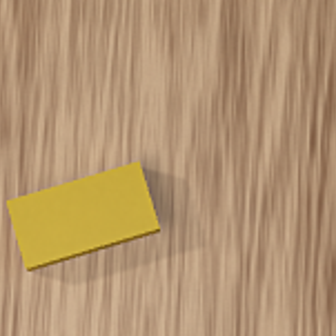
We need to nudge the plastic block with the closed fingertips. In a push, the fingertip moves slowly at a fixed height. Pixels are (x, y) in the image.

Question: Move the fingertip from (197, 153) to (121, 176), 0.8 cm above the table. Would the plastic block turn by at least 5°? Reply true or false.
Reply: true
